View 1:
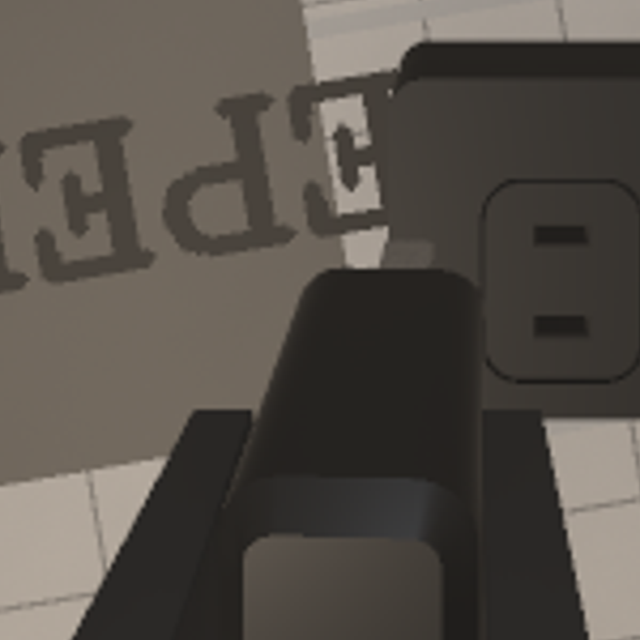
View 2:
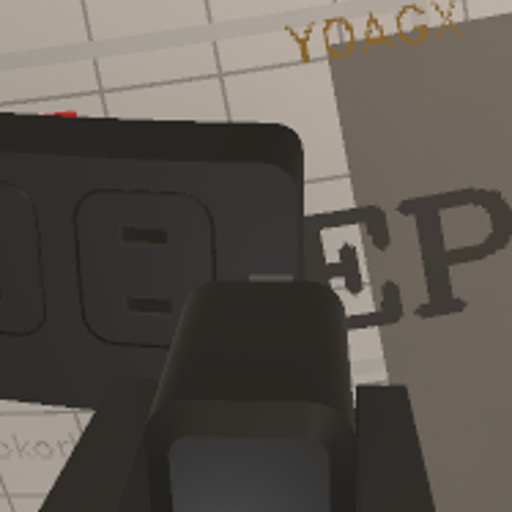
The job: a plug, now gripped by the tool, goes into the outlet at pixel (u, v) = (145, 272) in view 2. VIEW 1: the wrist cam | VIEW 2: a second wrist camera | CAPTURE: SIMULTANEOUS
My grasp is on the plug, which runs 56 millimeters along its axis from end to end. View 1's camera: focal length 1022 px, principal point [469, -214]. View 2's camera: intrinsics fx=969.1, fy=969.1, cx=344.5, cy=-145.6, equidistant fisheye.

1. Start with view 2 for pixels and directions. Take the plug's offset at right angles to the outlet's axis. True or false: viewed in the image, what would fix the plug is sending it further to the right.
False
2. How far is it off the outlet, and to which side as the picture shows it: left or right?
20.7 mm to the right
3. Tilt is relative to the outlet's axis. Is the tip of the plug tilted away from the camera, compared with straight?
Yes
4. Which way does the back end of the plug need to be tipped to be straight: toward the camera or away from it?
The back end needs to be tipped away from the camera.
